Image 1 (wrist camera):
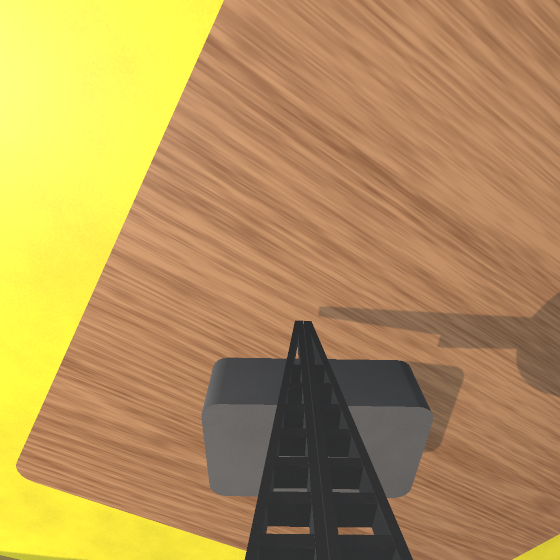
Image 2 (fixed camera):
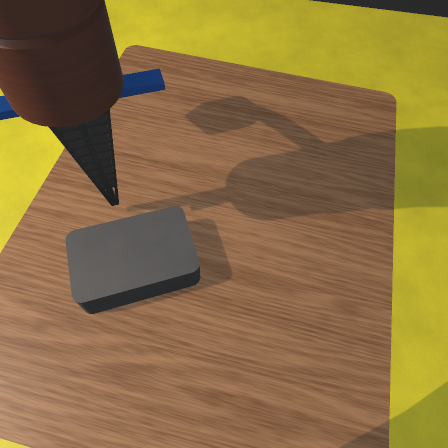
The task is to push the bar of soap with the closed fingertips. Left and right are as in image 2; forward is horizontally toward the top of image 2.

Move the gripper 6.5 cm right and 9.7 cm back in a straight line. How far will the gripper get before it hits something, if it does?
About 2.4 cm
